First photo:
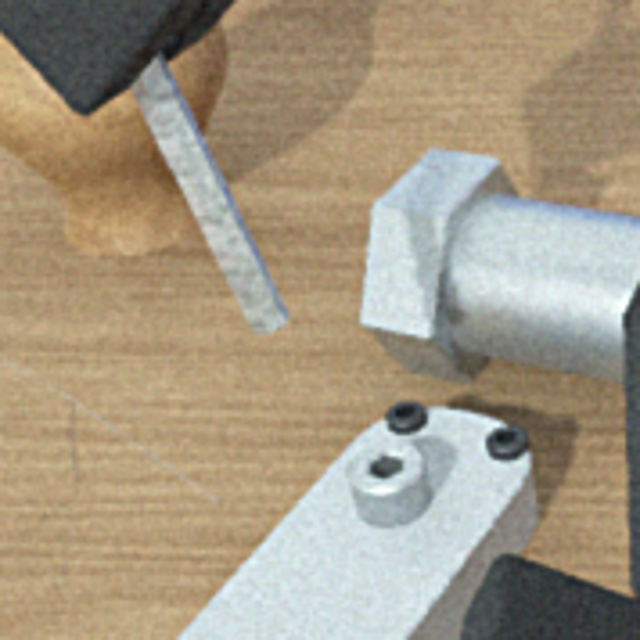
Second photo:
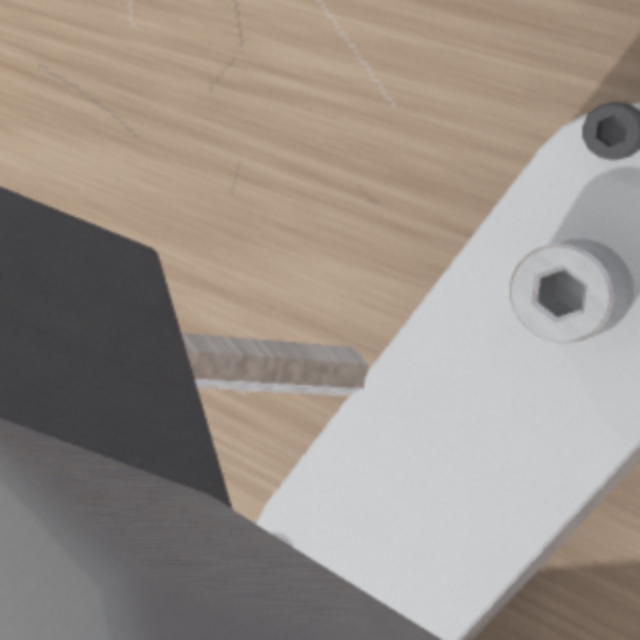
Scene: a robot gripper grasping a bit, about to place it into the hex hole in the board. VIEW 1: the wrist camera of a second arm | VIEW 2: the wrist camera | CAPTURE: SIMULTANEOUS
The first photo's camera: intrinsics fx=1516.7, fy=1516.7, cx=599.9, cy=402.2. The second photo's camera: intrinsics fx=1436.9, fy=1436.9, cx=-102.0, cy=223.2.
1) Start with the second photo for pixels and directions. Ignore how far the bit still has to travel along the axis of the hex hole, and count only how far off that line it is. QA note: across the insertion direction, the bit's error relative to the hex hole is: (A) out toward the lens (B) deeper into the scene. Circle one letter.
B

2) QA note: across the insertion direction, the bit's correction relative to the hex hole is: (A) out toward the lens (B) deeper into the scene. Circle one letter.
A

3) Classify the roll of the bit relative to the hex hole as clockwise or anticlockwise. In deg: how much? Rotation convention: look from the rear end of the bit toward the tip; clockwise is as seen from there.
0.0°

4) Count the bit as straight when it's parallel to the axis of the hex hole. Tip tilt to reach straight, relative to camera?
7.9° away from the camera.

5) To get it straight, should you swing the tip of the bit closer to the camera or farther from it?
farther
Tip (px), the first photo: (272, 325)
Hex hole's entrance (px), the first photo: (385, 464)
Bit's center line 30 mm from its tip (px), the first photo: (161, 101)
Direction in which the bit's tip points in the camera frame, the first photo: [0.31, 0.82, 0.49]
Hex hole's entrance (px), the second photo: (558, 294)
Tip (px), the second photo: (350, 371)
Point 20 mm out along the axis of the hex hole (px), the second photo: (485, 316)
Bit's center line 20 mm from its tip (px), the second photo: (207, 361)
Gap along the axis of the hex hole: 29.0 mm
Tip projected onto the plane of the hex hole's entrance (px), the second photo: (470, 333)
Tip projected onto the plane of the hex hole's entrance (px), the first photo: (318, 501)

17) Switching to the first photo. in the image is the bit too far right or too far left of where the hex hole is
too far left

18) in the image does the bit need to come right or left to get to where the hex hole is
right
